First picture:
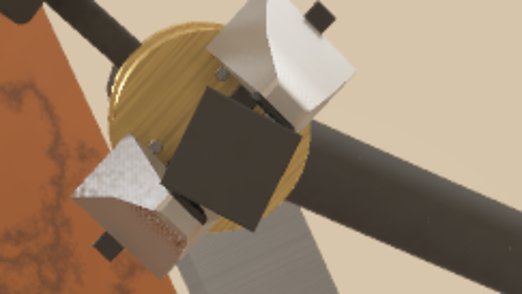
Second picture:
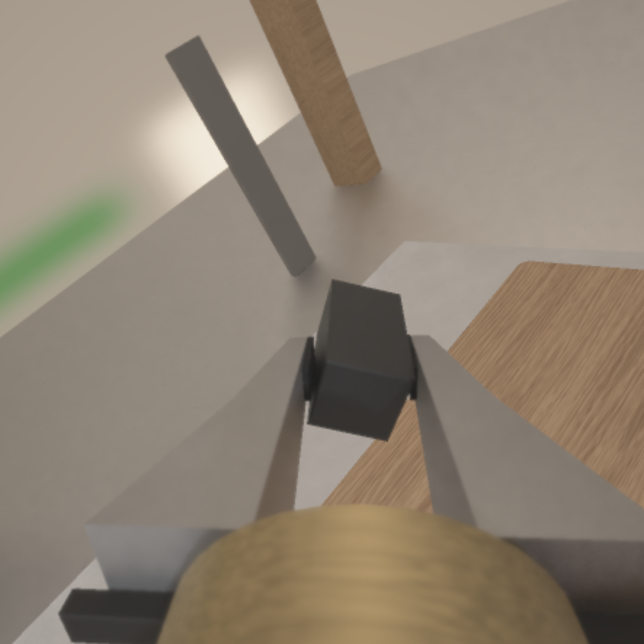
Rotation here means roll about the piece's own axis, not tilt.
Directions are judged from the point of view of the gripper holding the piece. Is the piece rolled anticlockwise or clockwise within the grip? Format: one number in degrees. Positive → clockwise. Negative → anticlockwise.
16.6

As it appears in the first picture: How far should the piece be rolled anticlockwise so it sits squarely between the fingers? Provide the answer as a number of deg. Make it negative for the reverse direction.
-16.6

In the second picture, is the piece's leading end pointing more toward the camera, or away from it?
away

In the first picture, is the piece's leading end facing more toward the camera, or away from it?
toward

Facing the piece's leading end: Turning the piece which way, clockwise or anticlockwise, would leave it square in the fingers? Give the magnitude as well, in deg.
clockwise, 16.6°
